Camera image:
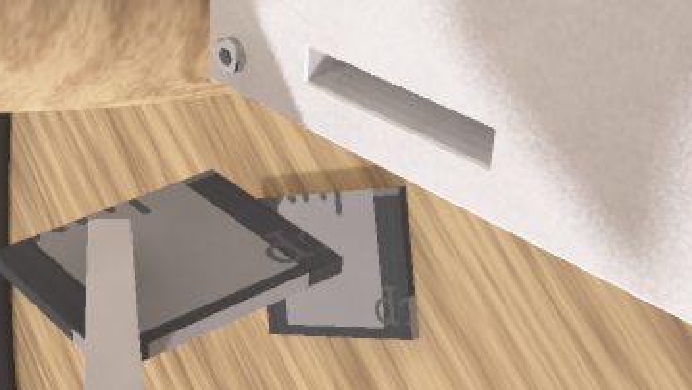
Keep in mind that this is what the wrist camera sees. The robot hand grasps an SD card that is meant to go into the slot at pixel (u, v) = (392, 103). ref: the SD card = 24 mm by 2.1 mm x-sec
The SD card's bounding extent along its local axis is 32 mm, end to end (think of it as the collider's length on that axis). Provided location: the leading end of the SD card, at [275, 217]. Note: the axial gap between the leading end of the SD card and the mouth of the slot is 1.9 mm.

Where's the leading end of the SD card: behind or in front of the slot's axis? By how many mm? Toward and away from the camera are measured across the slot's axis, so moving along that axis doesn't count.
24 mm behind
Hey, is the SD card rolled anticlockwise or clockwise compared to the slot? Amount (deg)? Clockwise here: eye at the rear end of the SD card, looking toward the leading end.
2° clockwise
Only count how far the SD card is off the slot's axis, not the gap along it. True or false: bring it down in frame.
False
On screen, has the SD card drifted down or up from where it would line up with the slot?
Down
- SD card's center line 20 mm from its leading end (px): [137, 273]
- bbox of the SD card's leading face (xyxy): [213, 168, 344, 271]
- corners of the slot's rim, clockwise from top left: [306, 46], [493, 129], [488, 167], [305, 81]
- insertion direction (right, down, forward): [0.82, -0.31, 0.48]
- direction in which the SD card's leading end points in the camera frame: [0.83, -0.30, 0.46]
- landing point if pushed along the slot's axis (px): [287, 212]
